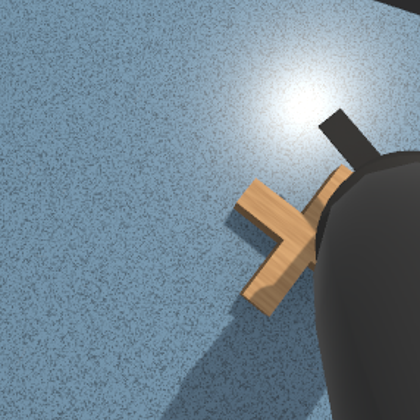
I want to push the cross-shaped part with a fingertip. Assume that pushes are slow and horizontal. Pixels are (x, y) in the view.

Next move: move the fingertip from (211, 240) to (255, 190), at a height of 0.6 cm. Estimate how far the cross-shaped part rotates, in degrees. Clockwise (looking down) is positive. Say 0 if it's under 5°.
21
